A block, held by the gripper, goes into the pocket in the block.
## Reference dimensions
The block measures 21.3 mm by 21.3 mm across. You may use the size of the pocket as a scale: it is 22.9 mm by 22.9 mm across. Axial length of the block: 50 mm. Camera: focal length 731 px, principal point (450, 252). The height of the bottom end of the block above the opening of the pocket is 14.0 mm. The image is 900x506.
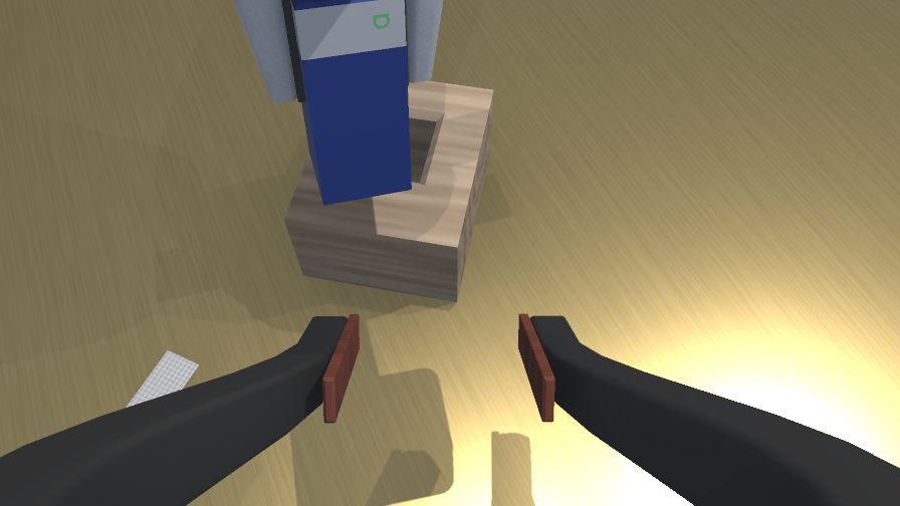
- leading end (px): (359, 173)
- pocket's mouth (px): (388, 140)
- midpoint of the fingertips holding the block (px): (349, 79)
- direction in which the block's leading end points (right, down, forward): [-0.01, 0.72, 0.70]
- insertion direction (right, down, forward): [0.00, 0.54, 0.84]
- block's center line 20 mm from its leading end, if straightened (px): (349, 117)
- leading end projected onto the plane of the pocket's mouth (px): (365, 206)
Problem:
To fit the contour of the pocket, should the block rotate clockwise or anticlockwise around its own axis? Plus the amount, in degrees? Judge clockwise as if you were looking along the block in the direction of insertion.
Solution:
28° clockwise
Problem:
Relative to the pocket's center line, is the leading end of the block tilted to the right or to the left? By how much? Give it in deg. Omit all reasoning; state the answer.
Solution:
3° left
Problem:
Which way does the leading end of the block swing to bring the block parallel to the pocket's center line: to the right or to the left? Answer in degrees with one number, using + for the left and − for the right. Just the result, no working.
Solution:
-3
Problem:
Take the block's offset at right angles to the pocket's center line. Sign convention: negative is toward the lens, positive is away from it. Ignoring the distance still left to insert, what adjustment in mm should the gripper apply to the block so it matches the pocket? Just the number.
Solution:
21.8
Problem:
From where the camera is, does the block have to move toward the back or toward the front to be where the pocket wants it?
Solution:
back
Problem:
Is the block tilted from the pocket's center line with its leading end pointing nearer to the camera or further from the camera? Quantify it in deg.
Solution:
13° nearer
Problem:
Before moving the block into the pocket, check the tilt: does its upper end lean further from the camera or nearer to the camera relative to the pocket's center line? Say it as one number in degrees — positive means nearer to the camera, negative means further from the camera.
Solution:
-13
